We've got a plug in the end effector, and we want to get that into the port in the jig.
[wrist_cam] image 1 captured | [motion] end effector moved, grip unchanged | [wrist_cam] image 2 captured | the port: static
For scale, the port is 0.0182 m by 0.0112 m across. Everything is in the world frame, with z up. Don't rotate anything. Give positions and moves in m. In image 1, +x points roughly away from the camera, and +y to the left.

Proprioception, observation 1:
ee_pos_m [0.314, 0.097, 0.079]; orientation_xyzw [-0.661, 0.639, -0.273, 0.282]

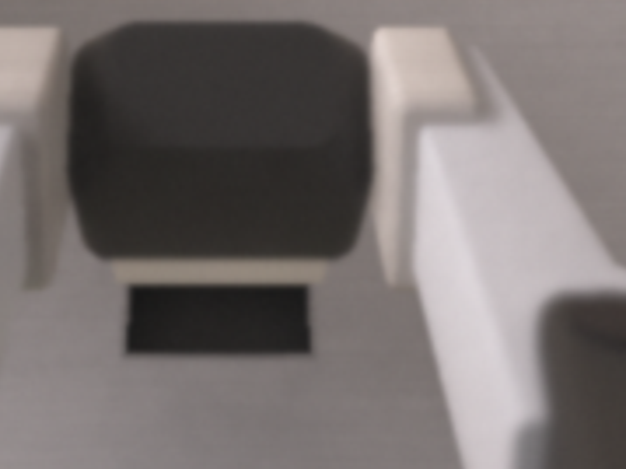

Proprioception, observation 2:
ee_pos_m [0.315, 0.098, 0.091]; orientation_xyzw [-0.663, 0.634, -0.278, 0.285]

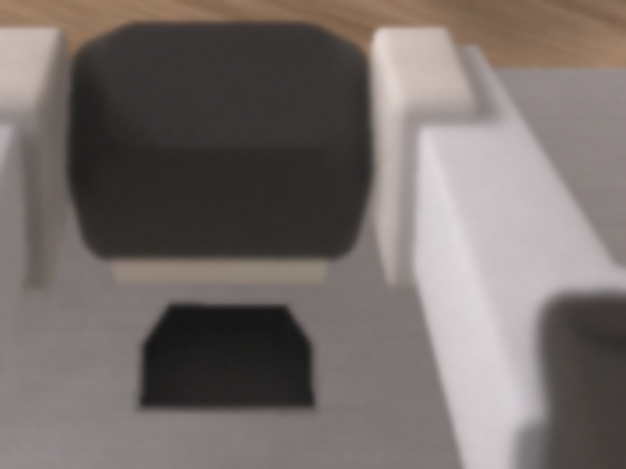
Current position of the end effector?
[0.315, 0.098, 0.091]

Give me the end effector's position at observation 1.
[0.314, 0.097, 0.079]

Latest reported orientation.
[-0.663, 0.634, -0.278, 0.285]
